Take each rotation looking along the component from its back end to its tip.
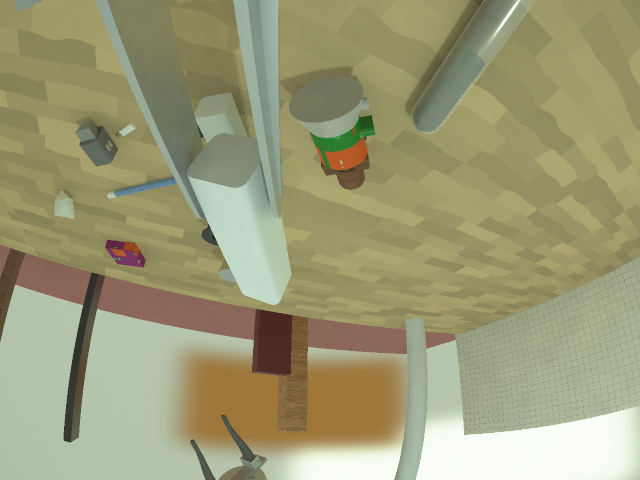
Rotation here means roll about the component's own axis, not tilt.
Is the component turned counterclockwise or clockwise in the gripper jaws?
clockwise

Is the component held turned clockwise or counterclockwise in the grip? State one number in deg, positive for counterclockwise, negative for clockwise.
-19
